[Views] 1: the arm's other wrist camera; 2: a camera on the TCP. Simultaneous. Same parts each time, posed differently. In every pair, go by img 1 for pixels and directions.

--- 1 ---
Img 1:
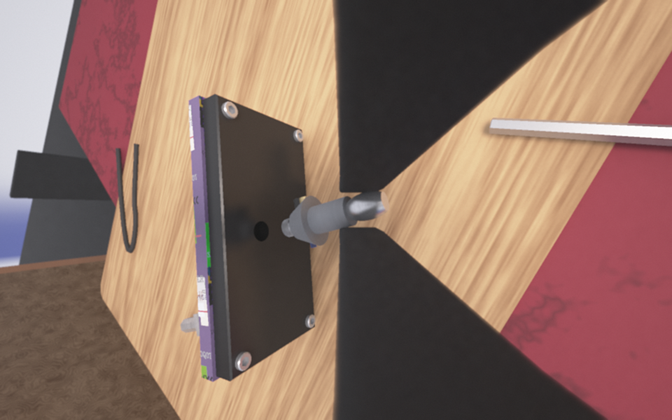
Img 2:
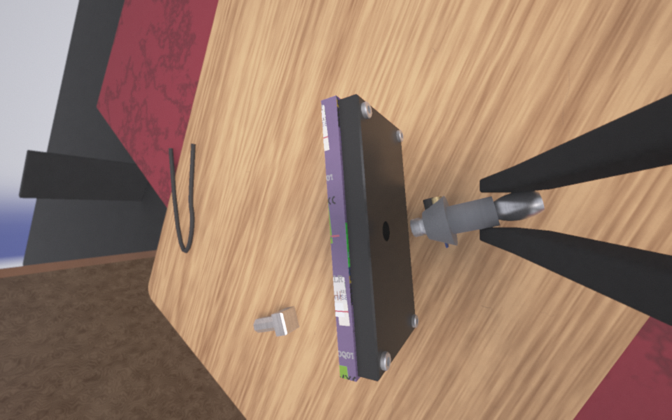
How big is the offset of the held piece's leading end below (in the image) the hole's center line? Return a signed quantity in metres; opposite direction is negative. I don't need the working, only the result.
-0.001
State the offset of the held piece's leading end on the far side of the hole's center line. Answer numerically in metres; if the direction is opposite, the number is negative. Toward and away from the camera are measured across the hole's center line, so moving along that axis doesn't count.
0.005
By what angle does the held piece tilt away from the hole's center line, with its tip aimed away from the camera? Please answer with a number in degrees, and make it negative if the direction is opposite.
0
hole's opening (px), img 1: x=261, y=231
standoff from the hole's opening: 0.011 m

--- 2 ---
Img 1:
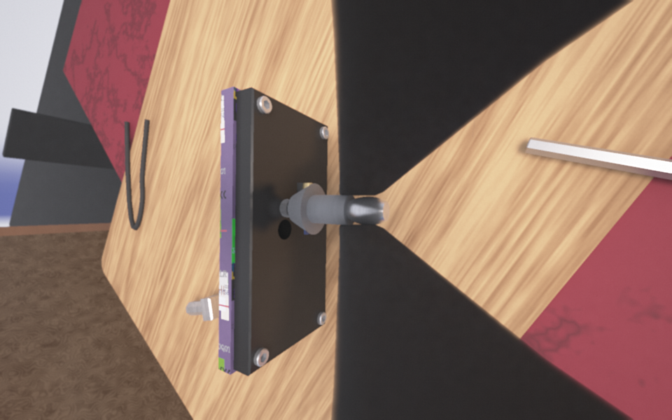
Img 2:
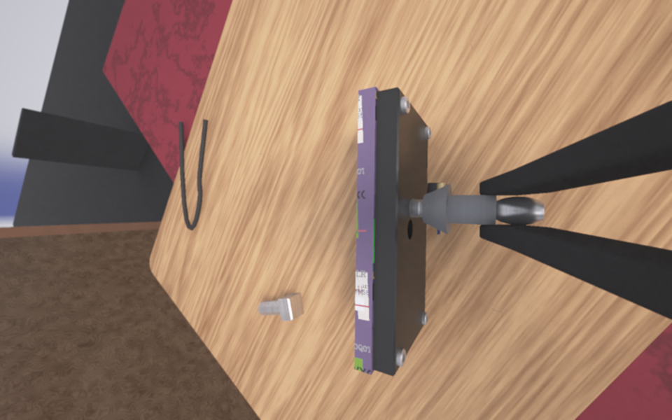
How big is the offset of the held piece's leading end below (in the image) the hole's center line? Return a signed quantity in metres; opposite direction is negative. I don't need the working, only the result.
-0.010
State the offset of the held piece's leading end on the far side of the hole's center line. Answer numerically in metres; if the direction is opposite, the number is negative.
-0.001
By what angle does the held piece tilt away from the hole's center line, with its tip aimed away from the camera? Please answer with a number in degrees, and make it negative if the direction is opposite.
0
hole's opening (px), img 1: x=284, y=229
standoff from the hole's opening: 0.000 m

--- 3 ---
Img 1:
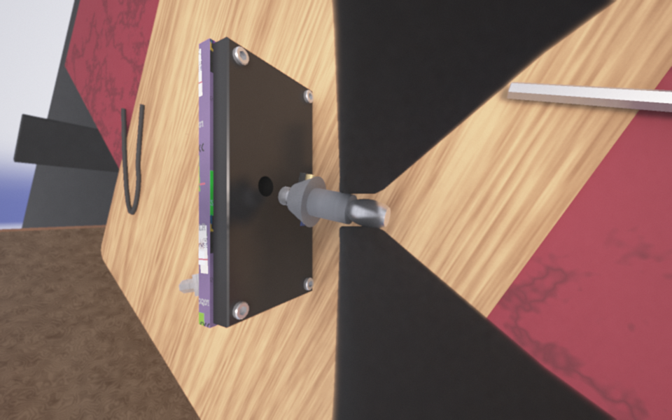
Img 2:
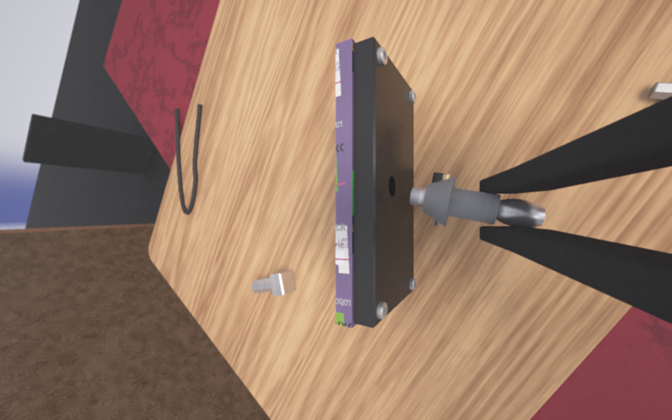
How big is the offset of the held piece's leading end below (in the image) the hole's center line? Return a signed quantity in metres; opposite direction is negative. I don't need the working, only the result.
0.004
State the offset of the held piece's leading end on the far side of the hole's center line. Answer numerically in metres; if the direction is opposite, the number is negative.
0.003
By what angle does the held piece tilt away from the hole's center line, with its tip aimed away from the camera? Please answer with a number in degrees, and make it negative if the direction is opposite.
-4
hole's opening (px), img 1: x=265, y=186
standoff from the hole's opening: 0.008 m

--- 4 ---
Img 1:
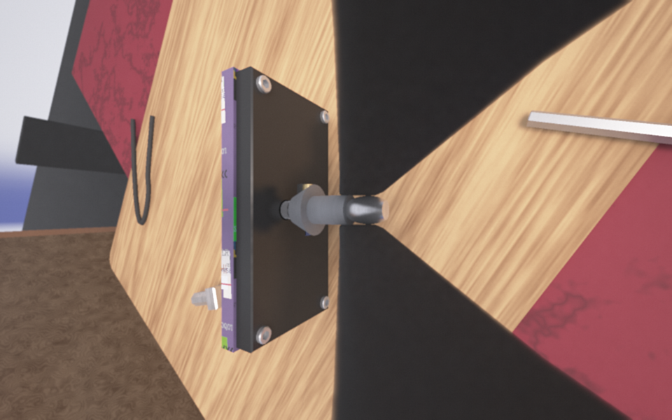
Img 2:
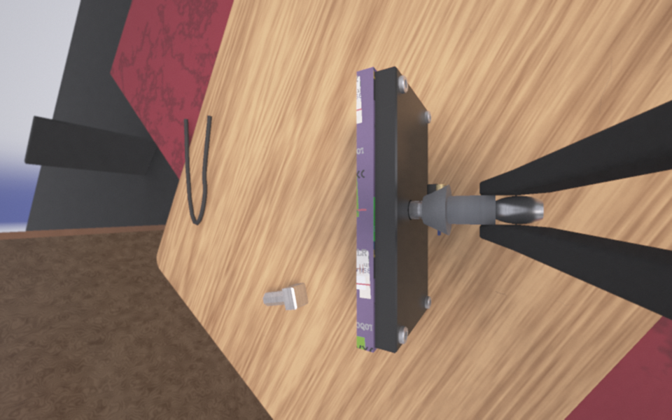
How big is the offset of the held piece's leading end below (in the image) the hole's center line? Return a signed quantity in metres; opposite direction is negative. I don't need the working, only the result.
0.000
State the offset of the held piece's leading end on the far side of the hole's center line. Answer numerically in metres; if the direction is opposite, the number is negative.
0.000
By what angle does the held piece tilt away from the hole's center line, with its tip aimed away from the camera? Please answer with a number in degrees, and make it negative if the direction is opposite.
0
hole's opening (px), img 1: x=286, y=209
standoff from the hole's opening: 0.000 m

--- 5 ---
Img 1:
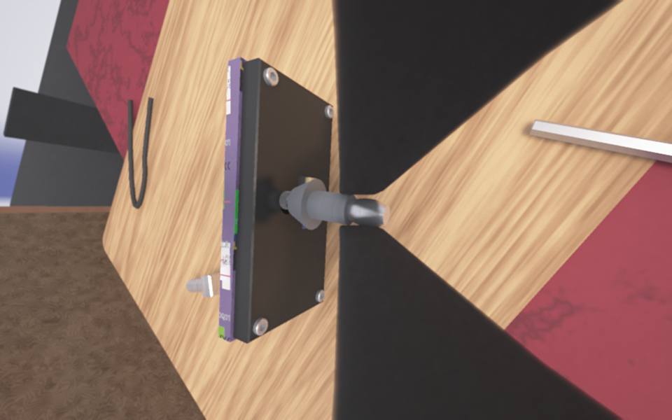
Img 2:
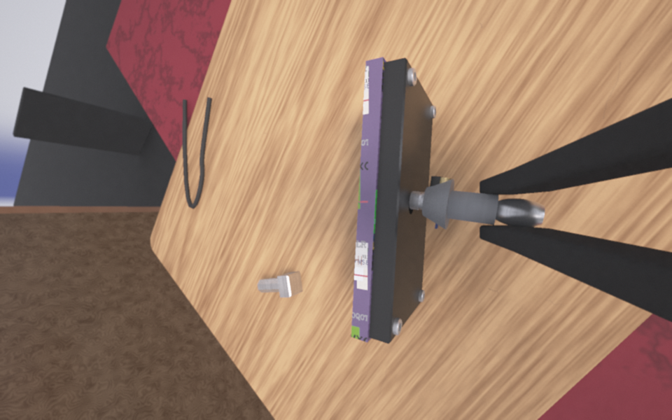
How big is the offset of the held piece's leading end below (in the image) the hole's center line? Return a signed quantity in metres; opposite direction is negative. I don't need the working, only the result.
-0.002
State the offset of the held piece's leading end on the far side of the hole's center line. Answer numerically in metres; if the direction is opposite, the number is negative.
-0.002
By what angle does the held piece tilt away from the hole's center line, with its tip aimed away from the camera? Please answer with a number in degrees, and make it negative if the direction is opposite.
-1
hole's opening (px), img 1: x=287, y=204
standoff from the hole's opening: 0.000 m
